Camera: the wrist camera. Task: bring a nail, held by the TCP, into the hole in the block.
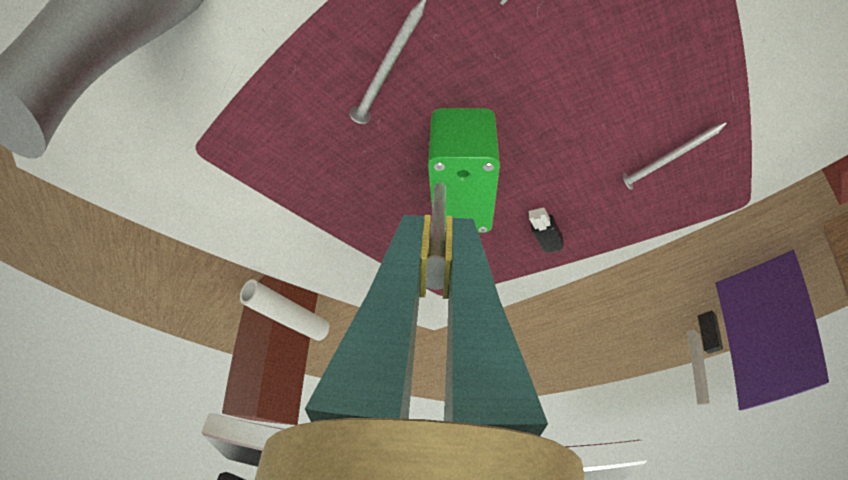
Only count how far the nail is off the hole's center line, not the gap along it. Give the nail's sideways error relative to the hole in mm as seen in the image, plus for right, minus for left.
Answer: -11.0 mm

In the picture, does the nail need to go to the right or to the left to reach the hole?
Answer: It needs to go to the right.

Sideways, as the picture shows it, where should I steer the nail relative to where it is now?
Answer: Further right

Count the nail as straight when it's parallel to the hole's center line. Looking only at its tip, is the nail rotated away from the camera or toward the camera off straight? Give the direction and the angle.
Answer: Away from the camera, 29°

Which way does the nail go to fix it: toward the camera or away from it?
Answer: Away from the camera, 4.3 mm.

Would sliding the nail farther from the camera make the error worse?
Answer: No
